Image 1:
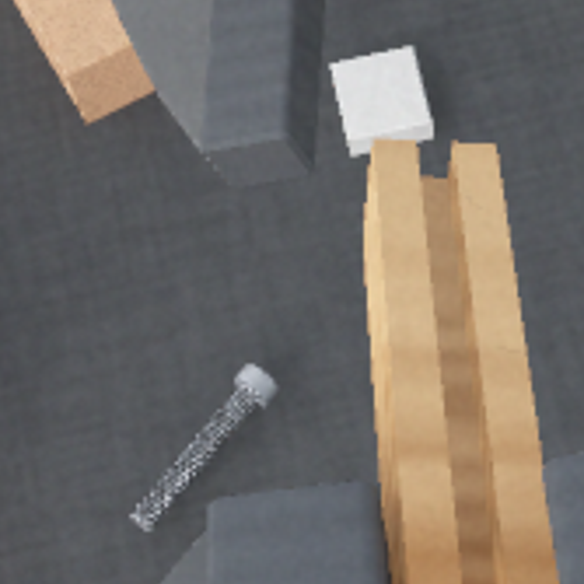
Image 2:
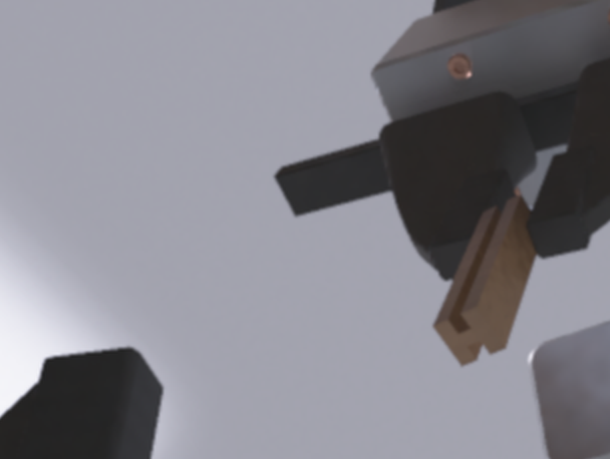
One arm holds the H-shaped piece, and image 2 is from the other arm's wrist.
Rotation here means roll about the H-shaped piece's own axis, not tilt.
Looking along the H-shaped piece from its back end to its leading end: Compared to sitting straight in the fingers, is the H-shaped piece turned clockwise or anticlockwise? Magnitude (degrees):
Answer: 11° clockwise
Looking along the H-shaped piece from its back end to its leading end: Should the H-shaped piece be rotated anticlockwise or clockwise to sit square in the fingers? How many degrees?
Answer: 11° anticlockwise
